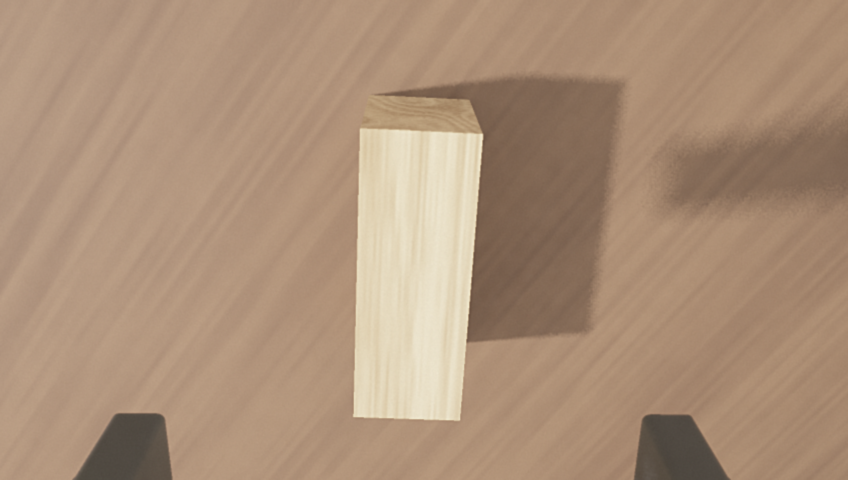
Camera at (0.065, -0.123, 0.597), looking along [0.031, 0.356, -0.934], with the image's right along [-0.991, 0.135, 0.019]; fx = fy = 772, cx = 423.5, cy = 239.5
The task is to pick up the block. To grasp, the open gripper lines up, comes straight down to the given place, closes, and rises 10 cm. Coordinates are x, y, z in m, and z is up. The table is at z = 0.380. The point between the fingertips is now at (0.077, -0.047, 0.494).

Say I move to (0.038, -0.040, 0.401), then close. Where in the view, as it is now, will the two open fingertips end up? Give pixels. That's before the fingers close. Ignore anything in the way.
(416, 251) and (684, 253)

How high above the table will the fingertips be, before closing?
0.021 m

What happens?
A finger hits the block on the way in.
